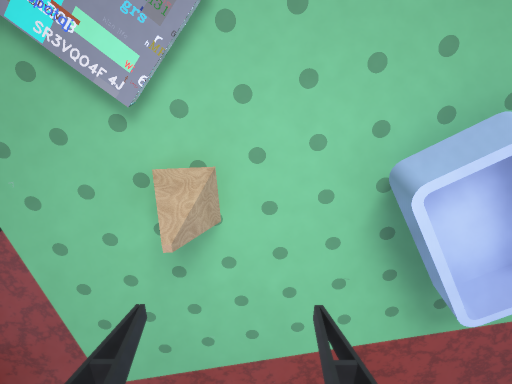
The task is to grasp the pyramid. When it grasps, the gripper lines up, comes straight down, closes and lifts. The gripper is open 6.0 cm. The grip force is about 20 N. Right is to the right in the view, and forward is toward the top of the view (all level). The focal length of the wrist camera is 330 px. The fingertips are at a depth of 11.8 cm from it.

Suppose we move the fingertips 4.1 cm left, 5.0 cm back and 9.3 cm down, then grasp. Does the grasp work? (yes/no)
no

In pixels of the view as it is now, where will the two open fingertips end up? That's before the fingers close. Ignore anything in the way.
(137, 261) and (225, 262)

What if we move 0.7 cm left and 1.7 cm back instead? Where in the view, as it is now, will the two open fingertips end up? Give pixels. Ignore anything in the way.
(132, 343) and (290, 343)

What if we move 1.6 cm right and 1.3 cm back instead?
(194, 336) and (353, 336)

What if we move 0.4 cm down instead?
(147, 303) and (310, 304)

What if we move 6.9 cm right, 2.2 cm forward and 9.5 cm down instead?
(305, 159) and (407, 160)

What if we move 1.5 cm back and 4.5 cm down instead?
(176, 264) and (296, 265)

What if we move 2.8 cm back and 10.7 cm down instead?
(197, 222) and (285, 223)

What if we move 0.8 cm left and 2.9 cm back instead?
(135, 364) and (286, 365)

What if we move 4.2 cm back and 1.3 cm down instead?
(168, 357) and (301, 358)
